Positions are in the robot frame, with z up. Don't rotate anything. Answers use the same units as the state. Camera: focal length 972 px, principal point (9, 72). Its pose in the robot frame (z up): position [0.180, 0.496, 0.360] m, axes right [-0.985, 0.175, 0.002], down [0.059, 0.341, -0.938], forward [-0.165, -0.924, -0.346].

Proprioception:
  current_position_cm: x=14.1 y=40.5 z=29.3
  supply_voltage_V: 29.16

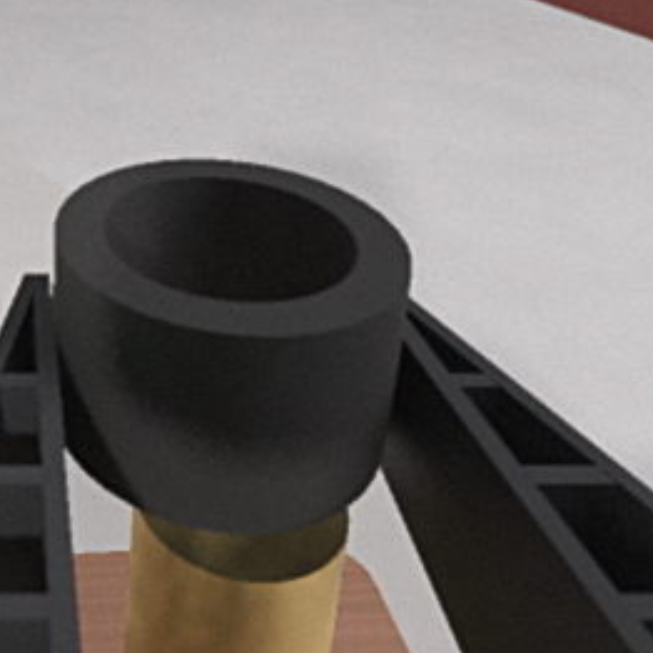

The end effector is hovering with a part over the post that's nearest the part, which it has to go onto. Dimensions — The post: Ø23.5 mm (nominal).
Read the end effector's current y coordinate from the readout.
40.5 cm

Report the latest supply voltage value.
29.16 V

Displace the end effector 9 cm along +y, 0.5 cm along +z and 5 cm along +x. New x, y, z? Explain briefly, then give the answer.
Now at x=14.1 y=40.5 z=29.3
Move by x=5.0 y=9.0 z=0.5
x: 14.1 + 5.0 = 19.1
y: 40.5 + 9.0 = 49.5
z: 29.3 + 0.5 = 29.8
=> x=19.1 y=49.5 z=29.8
